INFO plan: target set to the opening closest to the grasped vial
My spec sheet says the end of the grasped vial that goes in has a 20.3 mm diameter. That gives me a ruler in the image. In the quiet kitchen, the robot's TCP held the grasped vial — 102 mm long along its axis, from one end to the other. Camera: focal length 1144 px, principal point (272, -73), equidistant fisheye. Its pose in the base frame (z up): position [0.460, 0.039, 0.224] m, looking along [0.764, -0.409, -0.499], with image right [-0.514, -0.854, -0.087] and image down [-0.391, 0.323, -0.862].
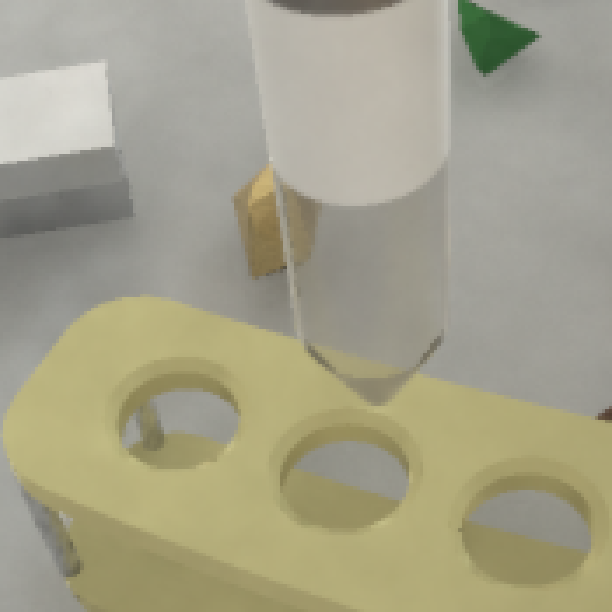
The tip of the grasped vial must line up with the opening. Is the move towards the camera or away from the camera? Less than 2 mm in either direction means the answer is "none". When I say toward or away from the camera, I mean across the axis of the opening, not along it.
Away
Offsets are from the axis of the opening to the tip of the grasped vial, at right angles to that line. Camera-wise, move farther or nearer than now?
Farther
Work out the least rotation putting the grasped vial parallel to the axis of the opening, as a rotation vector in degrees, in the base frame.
[2, 2, 0]
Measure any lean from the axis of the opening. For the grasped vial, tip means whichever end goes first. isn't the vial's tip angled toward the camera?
no
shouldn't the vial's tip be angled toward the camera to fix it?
yes
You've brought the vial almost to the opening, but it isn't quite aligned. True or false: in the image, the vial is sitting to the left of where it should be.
False
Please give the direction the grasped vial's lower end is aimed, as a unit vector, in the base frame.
[0.03, -0.04, -1.00]
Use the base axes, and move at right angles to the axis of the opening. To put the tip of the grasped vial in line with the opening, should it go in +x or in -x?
+x
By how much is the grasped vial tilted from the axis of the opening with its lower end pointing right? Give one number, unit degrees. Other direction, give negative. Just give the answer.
1.1
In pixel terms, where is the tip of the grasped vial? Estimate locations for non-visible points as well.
(378, 391)
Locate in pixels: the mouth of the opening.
(344, 469)
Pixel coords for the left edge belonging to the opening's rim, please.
(279, 472)
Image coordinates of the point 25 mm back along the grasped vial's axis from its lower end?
(370, 283)
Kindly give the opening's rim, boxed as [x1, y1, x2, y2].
[279, 417, 410, 524]
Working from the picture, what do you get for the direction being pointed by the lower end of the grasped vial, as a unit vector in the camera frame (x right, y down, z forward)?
[0.11, 0.83, 0.54]
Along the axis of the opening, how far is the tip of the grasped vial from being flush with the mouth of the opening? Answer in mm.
26.3 mm
